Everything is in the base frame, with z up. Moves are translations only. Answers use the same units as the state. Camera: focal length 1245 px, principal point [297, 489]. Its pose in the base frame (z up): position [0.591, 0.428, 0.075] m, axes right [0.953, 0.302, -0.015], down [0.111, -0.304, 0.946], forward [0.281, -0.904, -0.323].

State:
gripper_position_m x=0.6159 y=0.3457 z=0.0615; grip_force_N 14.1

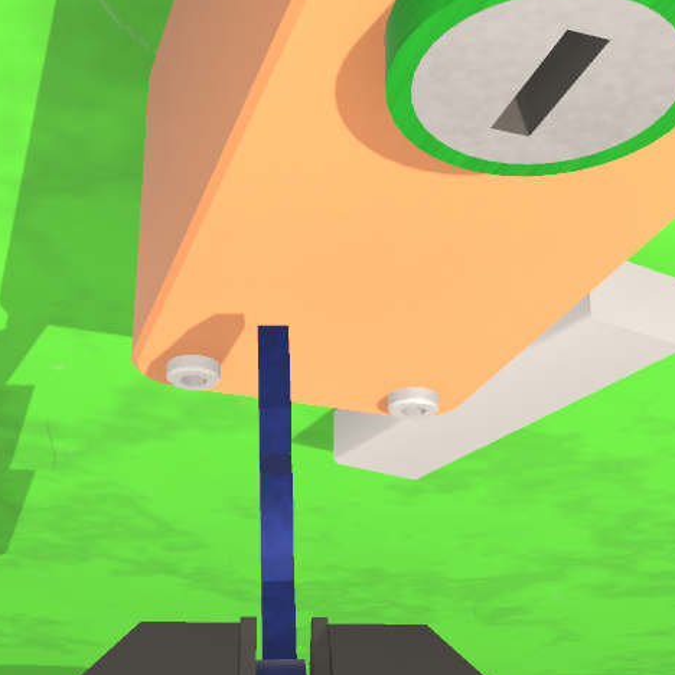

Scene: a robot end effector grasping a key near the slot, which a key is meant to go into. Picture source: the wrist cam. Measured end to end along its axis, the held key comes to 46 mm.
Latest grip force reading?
14.1 N
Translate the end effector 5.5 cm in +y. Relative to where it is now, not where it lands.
x=0.0000 y=0.0550 z=0.0000
